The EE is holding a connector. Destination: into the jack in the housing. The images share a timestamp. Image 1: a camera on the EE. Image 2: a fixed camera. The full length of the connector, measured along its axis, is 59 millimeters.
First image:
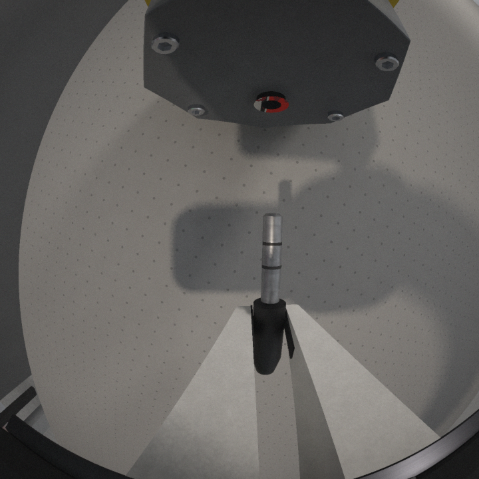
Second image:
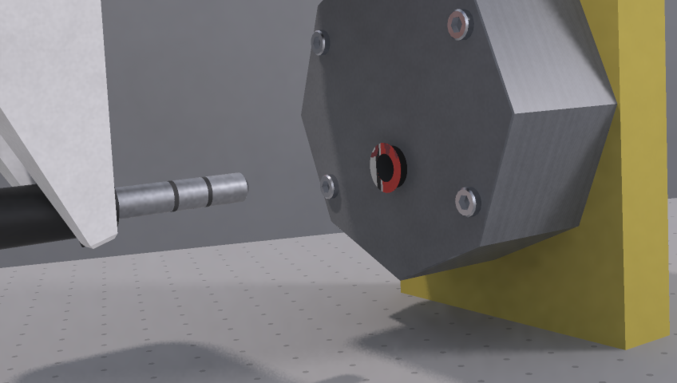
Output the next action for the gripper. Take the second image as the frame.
It's lined up and straight, so slide it straight in.
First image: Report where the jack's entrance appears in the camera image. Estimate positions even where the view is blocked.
(271, 104)
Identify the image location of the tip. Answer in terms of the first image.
(272, 213)
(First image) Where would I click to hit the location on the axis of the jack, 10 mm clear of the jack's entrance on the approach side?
(272, 130)
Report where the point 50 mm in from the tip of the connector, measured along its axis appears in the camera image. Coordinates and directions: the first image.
(266, 350)
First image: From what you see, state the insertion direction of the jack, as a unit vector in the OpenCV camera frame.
[0.01, -0.99, -0.10]
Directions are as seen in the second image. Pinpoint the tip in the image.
(244, 186)
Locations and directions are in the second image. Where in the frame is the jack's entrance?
(385, 167)
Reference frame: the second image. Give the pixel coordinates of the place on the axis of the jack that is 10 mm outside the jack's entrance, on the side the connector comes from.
(350, 172)
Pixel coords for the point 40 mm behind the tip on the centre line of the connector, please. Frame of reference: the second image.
(57, 211)
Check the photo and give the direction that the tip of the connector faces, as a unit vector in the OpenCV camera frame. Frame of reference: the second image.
[0.82, -0.12, 0.56]
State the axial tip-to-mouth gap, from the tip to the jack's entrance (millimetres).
38 mm
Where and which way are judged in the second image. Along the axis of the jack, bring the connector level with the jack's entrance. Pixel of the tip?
(384, 168)
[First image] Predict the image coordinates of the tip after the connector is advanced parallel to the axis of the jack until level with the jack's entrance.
(271, 105)
